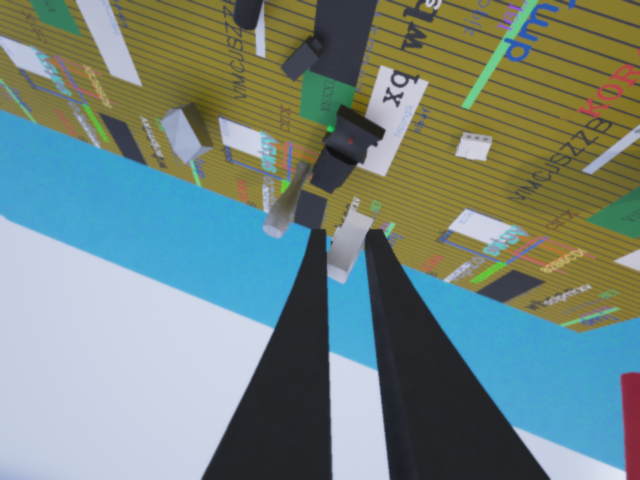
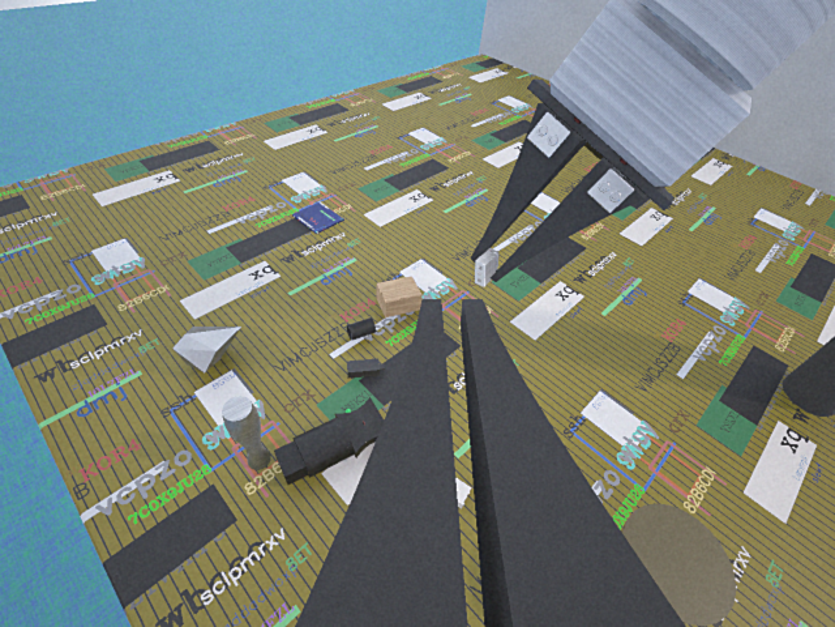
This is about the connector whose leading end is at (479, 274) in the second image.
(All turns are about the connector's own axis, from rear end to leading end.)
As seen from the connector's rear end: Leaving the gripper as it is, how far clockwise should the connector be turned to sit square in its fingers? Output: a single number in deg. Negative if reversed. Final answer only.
-27
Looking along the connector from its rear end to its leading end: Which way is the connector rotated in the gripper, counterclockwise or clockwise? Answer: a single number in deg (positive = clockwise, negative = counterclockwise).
+27
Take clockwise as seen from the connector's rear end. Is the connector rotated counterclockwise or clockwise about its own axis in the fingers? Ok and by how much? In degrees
Clockwise, 27 degrees
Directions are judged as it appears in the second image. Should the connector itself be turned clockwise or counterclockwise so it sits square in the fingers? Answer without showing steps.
Clockwise
